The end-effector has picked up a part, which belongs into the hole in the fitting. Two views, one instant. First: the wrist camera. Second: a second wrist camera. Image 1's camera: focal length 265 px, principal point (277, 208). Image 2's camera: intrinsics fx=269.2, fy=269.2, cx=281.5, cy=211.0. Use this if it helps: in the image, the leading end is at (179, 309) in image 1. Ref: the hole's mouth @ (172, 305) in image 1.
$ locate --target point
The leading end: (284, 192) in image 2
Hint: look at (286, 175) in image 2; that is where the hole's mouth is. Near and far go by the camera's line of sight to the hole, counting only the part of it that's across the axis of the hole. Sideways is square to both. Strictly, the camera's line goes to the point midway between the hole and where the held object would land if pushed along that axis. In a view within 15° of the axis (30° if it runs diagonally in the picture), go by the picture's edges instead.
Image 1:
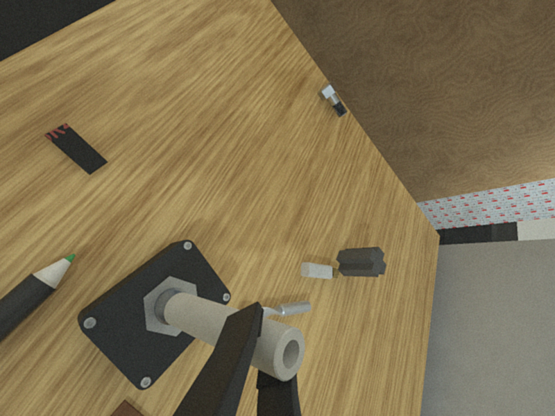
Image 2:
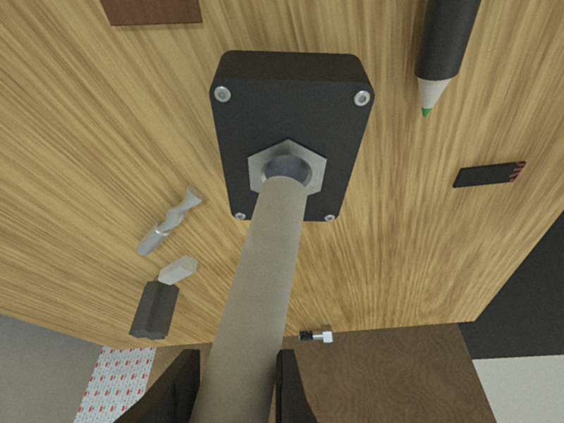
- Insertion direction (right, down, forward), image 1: [-0.63, 0.17, 0.76]
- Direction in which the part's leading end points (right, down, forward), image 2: [0.18, -0.79, 0.58]
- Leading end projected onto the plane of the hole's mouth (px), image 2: (283, 175)
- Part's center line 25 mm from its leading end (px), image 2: (273, 237)
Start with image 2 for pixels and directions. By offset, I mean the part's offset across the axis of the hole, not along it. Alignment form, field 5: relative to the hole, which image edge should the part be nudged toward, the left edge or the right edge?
Right edge
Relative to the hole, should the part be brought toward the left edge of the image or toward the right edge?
It should be brought toward the right edge.
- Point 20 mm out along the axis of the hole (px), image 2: (286, 205)
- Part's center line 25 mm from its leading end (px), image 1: (199, 317)
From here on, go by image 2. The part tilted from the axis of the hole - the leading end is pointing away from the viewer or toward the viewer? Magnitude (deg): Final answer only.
3° toward
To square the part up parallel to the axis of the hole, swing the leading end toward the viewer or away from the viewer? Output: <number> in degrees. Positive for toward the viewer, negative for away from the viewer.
-3
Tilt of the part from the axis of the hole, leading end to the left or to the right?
Right
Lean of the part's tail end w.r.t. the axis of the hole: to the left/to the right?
Left
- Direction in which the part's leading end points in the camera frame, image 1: [-0.75, 0.05, 0.66]
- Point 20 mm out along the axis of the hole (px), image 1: (182, 309)
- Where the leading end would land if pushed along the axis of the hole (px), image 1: (174, 307)
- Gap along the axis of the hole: 11.6 mm
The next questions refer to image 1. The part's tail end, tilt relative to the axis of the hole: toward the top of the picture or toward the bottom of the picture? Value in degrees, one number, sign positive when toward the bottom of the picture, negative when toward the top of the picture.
2
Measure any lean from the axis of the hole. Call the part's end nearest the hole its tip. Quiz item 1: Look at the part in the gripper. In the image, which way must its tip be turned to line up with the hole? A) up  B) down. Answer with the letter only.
B
